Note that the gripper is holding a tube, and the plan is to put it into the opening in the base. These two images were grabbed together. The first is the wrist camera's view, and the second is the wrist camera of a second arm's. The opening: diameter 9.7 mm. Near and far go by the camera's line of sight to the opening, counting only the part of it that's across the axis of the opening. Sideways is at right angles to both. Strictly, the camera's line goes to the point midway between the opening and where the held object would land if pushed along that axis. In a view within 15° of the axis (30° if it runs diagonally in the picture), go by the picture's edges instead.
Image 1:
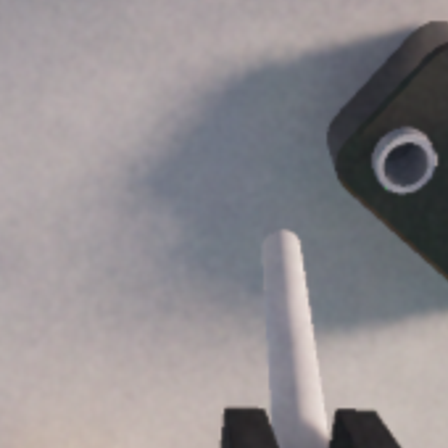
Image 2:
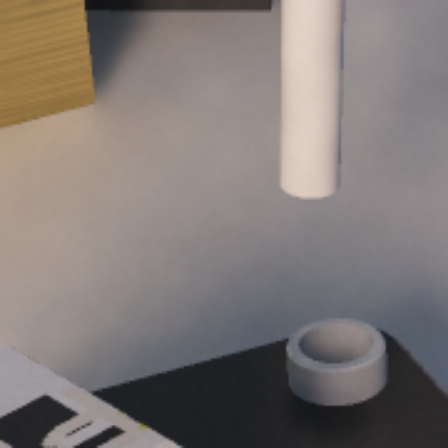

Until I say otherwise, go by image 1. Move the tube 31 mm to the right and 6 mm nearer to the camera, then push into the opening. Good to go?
No. Tilt the tube's rear end 4 degrees further from the camera, pivoting on its tip. Then make that move, and slide it straight in.
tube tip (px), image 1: [280, 248]
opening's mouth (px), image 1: [406, 164]
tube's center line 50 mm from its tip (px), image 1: [289, 329]
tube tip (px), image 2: [309, 184]
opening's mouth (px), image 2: [336, 343]
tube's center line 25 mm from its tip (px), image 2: [312, 21]
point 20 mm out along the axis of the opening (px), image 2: [329, 209]
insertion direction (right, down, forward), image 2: [-0.02, 0.85, 0.53]
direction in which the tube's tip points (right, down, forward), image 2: [-0.09, 0.85, 0.52]
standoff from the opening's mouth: 7 mm
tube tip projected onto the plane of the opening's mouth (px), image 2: [312, 227]
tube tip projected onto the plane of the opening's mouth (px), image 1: [279, 237]

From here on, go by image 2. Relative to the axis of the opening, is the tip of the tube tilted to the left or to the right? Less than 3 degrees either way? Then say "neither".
left

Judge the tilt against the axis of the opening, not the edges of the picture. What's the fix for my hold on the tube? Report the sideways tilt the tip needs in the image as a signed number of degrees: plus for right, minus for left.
4°
